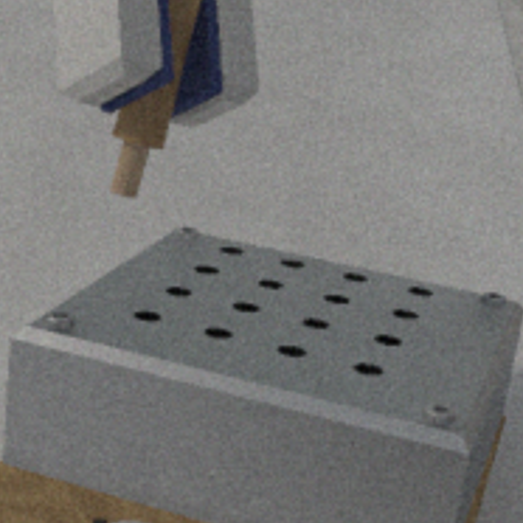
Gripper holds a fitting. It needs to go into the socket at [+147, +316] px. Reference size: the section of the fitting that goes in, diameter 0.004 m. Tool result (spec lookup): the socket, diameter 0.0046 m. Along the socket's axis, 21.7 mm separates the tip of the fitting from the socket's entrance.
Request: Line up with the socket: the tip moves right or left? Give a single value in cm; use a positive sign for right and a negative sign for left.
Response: 0.55
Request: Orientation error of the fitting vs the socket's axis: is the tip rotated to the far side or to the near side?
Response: Near side
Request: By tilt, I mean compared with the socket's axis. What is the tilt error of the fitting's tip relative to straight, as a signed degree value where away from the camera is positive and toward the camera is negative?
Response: -7°
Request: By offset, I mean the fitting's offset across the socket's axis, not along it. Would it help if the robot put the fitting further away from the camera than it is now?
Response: Yes
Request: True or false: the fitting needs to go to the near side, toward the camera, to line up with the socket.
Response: False
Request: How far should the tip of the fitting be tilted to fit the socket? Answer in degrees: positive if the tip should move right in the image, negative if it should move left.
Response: +10°
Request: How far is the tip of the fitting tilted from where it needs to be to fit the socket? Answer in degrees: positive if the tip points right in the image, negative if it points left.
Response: -10°
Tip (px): [123, 194]
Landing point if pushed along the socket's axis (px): [110, 330]
